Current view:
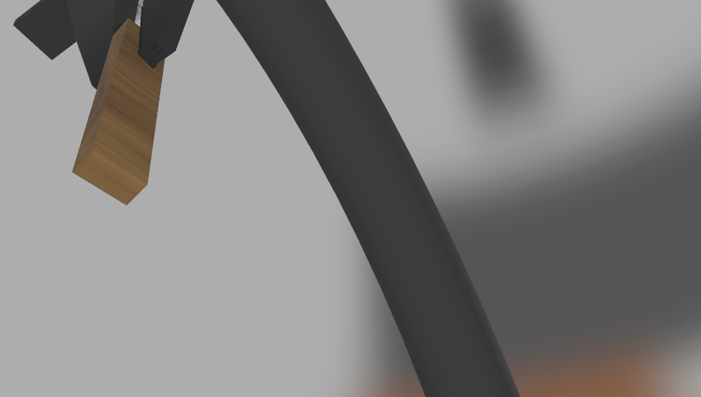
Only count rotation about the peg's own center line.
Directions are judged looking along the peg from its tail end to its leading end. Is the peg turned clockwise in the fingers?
yes

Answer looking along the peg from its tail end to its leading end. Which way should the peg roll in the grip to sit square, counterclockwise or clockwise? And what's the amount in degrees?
11 deg counterclockwise
